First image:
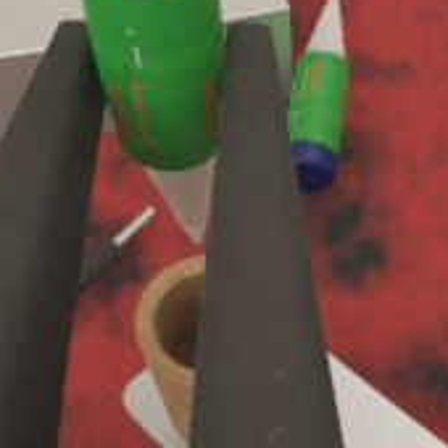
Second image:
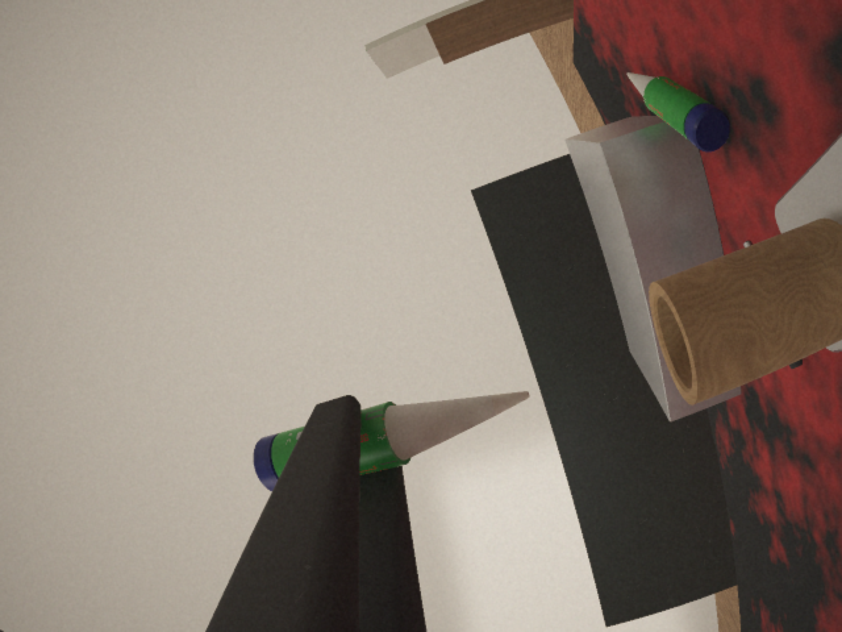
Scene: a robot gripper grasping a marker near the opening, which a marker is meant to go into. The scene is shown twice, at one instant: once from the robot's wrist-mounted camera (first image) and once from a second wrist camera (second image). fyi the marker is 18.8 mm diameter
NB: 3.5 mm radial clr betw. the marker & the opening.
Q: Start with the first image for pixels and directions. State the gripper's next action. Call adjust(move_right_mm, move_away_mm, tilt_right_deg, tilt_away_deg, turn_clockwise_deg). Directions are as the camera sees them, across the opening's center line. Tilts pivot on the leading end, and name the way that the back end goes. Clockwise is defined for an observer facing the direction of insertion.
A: adjust(-0.7, 1.6, 0, 0, 0)
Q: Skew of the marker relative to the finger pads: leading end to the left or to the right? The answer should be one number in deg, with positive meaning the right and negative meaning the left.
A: 0
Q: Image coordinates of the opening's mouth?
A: (211, 319)
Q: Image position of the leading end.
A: (197, 239)
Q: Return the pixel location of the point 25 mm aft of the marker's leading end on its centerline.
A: (183, 168)
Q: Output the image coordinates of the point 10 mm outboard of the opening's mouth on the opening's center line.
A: (207, 301)
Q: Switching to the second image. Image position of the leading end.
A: (528, 394)
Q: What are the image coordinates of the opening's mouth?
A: (672, 343)
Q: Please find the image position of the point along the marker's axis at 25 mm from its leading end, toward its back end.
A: (441, 420)
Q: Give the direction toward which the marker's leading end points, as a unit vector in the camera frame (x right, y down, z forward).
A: [0.91, -0.33, -0.26]
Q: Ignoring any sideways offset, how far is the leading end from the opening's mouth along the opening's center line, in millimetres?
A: 41.1 mm
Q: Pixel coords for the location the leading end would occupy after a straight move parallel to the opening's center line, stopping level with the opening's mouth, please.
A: (673, 343)
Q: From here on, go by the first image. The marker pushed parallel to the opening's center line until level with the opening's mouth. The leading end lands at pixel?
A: (215, 325)
